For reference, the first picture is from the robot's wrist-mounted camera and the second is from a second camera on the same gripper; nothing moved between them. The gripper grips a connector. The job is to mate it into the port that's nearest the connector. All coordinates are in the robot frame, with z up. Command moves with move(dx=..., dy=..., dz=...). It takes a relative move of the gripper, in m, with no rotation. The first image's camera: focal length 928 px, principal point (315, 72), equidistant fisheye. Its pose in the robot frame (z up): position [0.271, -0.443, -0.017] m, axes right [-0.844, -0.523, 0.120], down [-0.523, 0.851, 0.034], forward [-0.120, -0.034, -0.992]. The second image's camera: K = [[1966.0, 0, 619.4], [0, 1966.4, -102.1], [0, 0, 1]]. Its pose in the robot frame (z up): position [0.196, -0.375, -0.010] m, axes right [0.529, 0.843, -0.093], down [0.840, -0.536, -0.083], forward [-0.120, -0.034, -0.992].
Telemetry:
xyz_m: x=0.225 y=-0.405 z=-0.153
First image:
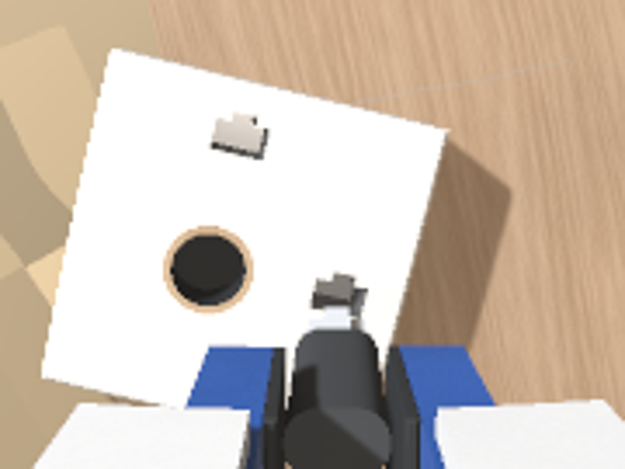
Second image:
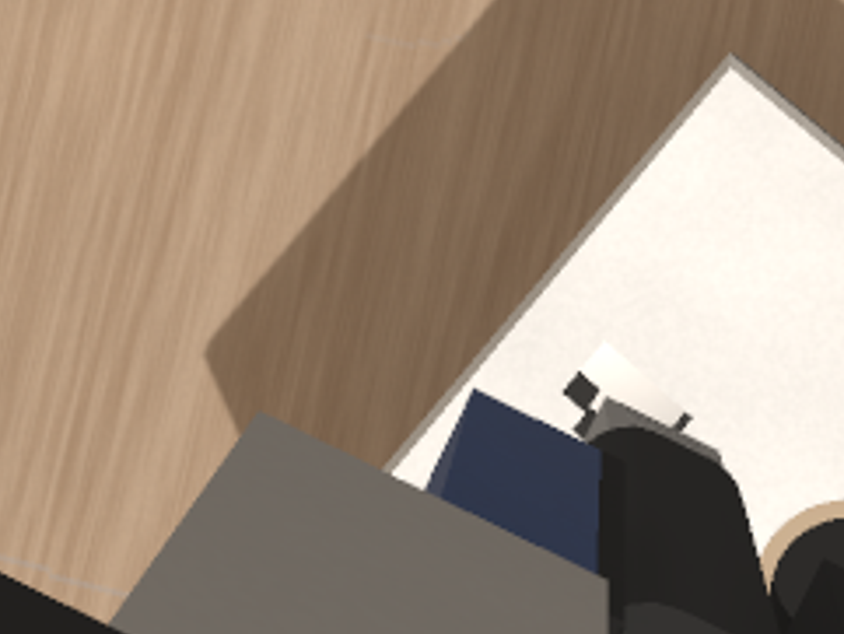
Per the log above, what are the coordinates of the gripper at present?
x=0.225 y=-0.405 z=-0.153
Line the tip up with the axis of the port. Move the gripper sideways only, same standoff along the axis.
move(dx=-0.003, dy=-0.003, dz=0.000)
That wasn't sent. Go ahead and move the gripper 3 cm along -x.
move(dx=-0.030, dy=0.000, dz=0.000)
